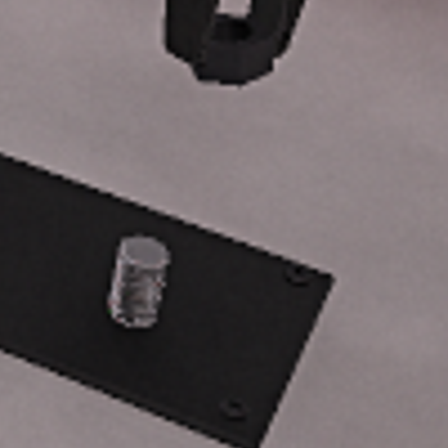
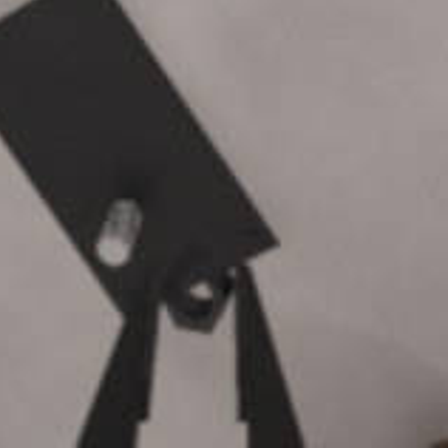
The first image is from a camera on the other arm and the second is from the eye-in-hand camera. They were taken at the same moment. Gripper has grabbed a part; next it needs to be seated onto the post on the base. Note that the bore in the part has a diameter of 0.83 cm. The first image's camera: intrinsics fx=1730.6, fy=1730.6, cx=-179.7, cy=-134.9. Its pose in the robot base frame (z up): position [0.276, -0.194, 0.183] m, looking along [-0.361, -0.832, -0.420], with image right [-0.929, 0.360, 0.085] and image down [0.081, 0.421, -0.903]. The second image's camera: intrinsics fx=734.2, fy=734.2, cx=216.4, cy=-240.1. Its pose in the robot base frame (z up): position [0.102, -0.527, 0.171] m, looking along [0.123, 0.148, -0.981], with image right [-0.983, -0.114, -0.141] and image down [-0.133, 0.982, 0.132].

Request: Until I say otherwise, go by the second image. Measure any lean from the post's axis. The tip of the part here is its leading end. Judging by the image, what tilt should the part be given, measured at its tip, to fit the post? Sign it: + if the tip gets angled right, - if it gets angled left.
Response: -10°
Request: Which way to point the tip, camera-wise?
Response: Toward the camera.
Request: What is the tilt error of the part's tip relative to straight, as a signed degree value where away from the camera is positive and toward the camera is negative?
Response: +8°
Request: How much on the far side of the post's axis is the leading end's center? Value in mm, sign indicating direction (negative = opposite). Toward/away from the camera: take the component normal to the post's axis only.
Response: -20.7
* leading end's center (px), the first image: (230, 67)
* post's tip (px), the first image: (144, 250)
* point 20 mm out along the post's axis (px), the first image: (165, 145)
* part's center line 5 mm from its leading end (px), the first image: (228, 41)
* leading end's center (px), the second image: (202, 276)
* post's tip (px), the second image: (112, 251)
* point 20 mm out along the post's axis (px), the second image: (86, 324)
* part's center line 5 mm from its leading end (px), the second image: (195, 292)
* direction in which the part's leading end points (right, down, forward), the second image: [0.27, 0.05, 0.96]
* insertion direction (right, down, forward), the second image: [0.14, -0.13, 0.98]
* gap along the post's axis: 20.1 mm
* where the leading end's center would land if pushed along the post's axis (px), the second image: (216, 206)
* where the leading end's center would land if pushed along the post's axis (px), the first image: (208, 166)
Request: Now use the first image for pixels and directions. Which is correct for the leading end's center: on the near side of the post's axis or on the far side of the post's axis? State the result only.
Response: far side
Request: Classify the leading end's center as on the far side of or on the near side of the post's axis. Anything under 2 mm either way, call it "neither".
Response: far side
